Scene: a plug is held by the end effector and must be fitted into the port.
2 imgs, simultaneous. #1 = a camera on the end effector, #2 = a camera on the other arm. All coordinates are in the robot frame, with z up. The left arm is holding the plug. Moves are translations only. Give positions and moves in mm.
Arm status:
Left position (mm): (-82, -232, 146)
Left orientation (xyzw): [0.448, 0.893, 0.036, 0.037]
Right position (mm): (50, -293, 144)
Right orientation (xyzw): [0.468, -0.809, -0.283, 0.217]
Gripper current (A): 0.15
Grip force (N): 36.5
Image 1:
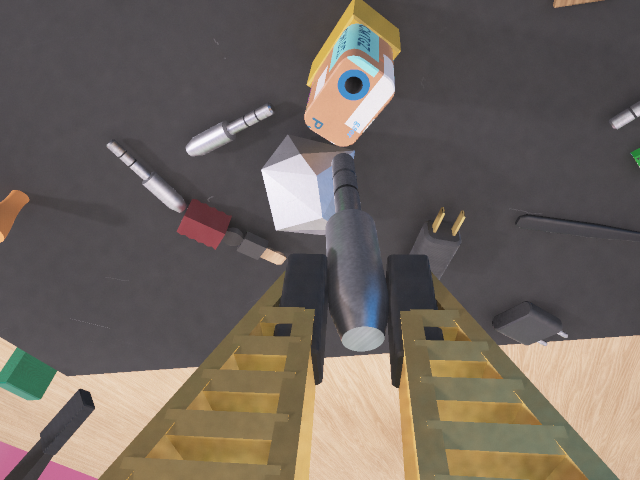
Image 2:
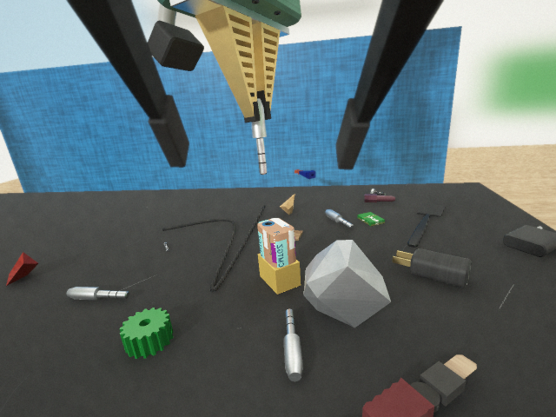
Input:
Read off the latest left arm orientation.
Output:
[0.448, 0.893, 0.036, 0.037]
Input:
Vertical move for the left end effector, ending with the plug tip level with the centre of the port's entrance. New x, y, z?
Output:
(-82, -232, 100)
